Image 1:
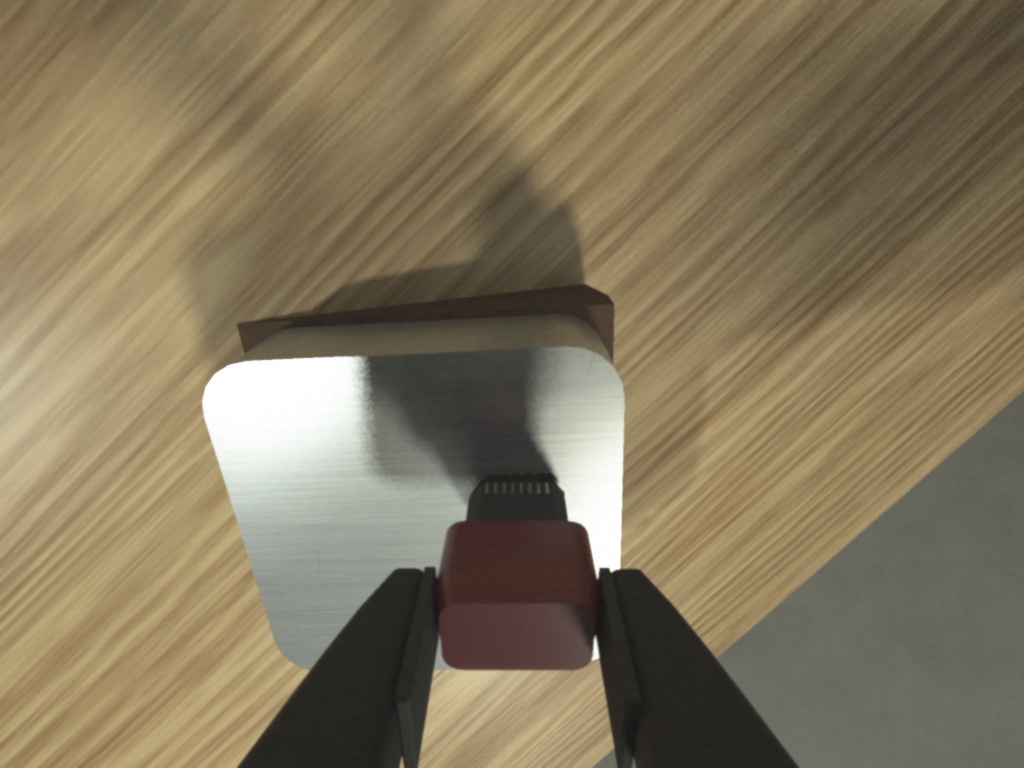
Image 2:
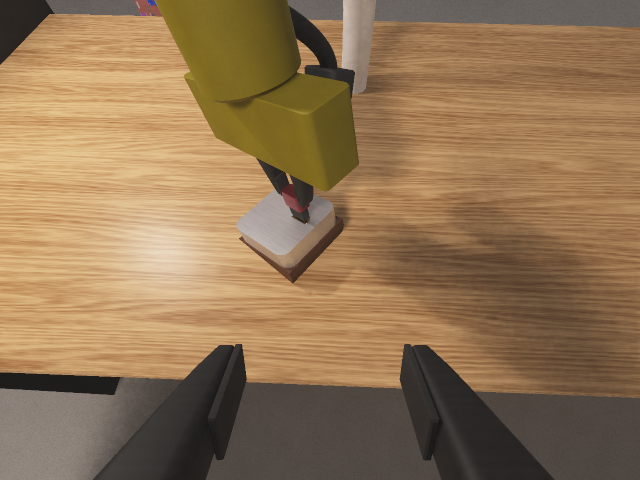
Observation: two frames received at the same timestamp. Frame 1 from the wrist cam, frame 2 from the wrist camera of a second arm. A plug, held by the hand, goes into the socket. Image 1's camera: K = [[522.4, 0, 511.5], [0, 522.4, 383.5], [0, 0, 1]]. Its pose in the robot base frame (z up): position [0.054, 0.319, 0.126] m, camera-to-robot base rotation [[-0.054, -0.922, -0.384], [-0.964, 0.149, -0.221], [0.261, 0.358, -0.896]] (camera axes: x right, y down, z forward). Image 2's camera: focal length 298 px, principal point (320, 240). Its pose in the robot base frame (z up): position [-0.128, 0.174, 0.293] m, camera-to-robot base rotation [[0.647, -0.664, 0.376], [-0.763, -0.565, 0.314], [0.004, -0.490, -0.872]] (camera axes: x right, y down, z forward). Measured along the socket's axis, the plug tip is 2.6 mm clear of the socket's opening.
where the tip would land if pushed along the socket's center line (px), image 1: (517, 495)
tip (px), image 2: (301, 214)
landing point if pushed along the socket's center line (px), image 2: (302, 216)
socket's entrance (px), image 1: (517, 498)
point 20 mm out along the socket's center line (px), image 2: (296, 203)
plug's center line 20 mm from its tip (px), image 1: (517, 574)
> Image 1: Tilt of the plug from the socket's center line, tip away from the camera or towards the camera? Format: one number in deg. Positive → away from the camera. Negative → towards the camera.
0
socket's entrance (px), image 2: (301, 217)
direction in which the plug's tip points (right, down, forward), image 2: [0.20, 0.62, 0.76]
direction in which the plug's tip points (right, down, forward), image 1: [0.01, -0.39, 0.92]
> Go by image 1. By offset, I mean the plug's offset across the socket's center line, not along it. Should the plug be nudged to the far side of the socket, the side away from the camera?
Yes
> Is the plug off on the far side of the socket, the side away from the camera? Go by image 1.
No
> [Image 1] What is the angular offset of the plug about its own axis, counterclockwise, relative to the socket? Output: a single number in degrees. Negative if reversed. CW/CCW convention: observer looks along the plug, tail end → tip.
-3
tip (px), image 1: (517, 502)
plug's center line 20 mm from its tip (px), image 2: (296, 200)
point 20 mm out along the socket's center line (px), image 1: (517, 567)
